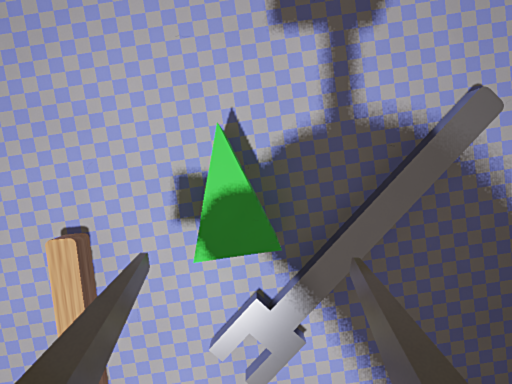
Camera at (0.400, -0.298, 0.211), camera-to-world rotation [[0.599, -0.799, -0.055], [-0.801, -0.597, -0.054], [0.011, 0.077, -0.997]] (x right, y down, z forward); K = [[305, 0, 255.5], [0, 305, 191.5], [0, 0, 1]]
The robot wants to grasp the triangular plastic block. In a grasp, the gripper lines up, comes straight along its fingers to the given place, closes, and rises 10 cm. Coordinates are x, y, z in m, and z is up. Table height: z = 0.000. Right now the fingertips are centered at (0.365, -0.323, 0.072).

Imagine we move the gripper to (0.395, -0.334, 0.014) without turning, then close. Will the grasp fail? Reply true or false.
true
